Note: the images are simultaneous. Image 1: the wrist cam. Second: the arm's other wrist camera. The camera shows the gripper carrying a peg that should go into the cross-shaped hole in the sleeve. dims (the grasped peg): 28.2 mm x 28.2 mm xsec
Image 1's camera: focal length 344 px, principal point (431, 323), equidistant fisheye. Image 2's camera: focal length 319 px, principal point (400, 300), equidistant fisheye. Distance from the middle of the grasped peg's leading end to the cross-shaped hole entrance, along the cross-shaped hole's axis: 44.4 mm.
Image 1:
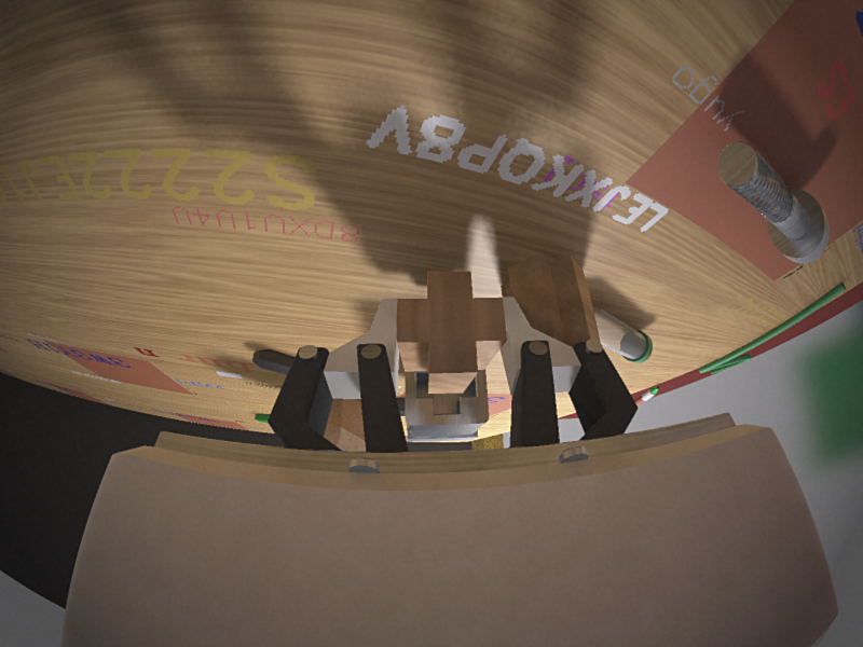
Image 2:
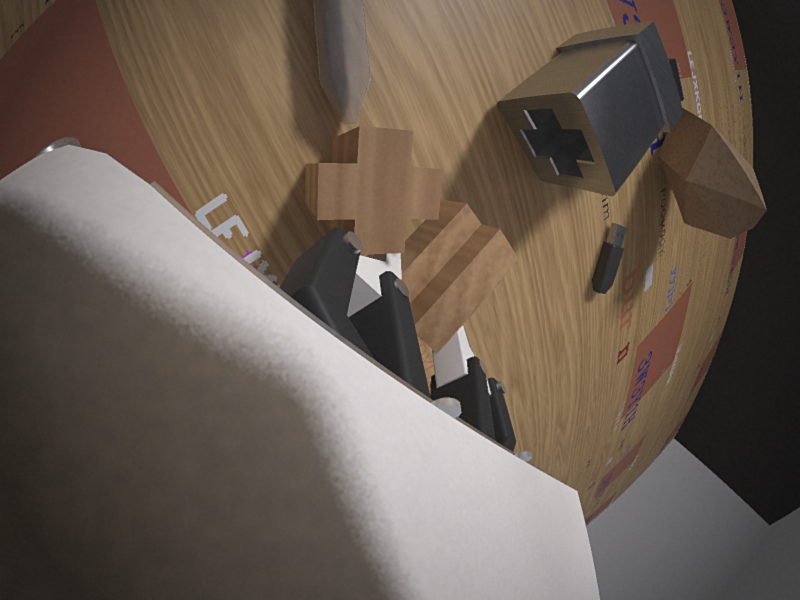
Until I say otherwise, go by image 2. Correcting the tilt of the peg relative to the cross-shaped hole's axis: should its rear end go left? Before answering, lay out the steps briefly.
Leading end at (479, 234)
30 mm back along its center line: (414, 306)
If it were straight, that would be at (411, 303)
The difference has a component of 4.6 px right
At about 3.32 px/mm, that's 4.6 / 3.32 = 1.4 mm
Its rear end leans asin(1.4 / 30) = 3° that way, so its leading end points left
Answer: Yes
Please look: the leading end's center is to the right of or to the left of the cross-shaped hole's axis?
Right
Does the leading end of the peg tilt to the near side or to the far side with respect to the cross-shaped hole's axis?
Far side
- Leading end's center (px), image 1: (444, 354)
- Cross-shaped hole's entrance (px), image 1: (446, 384)
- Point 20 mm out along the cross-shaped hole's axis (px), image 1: (448, 372)
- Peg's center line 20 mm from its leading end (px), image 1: (447, 337)
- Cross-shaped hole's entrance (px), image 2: (555, 144)
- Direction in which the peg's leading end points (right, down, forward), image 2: [0.67, -0.74, 0.03]
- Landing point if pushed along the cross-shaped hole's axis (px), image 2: (559, 152)
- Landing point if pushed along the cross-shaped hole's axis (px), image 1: (439, 384)
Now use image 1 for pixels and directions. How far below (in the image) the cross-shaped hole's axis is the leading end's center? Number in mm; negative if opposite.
0.3
